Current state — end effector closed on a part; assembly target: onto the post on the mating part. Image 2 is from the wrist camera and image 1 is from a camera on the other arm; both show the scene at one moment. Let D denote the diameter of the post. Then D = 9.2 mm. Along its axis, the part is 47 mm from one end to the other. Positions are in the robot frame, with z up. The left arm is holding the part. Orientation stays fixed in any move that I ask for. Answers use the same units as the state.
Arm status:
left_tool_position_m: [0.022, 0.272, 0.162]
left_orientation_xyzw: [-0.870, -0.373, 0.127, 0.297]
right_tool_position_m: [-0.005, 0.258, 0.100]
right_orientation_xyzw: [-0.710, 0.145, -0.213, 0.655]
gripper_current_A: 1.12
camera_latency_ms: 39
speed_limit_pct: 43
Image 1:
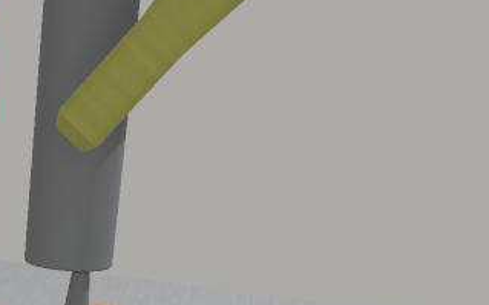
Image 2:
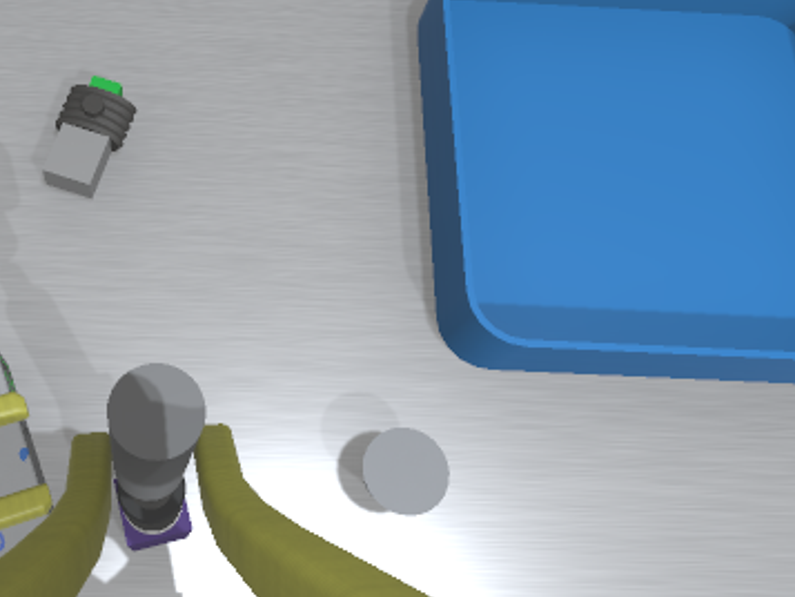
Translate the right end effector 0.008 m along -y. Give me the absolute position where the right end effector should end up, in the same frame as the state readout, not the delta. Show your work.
Now at [-0.005, 0.258, 0.100]
Move by [0.000, -0.008, 0.000]
x: -0.005 + 0.000 = -0.005
y: 0.258 - 0.008 = 0.250
z: 0.100 + 0.000 = 0.100
Answer: [-0.005, 0.250, 0.100]
